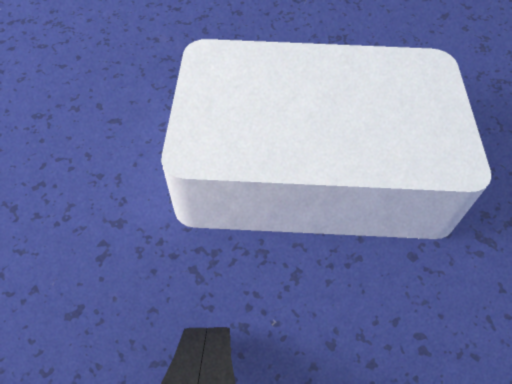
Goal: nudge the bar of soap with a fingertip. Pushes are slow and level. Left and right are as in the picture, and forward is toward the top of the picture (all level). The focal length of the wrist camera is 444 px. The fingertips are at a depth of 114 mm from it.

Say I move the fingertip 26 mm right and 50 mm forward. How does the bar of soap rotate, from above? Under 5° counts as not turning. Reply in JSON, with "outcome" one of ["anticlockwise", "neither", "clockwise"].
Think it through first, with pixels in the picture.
The push goes from (207, 333) to (297, 177).
In the picture, it goes mostly up.
The center of mass is at (316, 135). Projected to the push's height, it's at (313, 151).
The push's line passes through the center of mass.
Pushing up, through the center of mass, slides it with almost no turn.
Answer: {"outcome": "neither"}
